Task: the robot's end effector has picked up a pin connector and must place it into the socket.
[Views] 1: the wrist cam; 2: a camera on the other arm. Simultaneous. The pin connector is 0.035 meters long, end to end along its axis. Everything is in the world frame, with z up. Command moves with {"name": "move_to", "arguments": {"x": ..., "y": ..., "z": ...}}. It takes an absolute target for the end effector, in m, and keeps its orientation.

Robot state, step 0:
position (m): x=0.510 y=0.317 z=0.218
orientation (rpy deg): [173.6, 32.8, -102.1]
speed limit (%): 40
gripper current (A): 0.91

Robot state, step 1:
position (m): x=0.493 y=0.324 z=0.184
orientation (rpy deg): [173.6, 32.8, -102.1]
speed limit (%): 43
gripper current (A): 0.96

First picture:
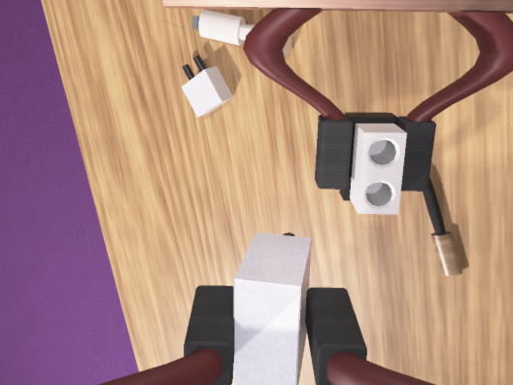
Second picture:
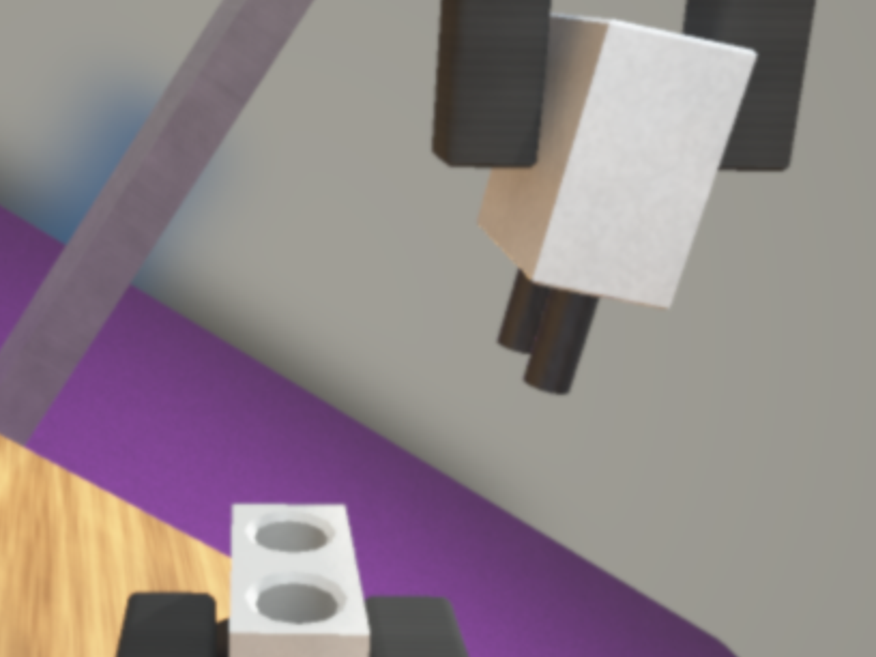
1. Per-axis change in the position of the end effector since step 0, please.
x=-0.017 y=0.007 z=-0.034
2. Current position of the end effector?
x=0.493 y=0.324 z=0.184
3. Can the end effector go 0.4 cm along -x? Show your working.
Now at x=0.493 y=0.324 z=0.184
Move by x=-0.004 y=0.000 z=0.000
x: 0.493 - 0.004 = 0.489
y: 0.324 + 0.000 = 0.324
z: 0.184 + 0.000 = 0.184
Final answer: {"name": "move_to", "arguments": {"x": 0.489, "y": 0.324, "z": 0.184}}
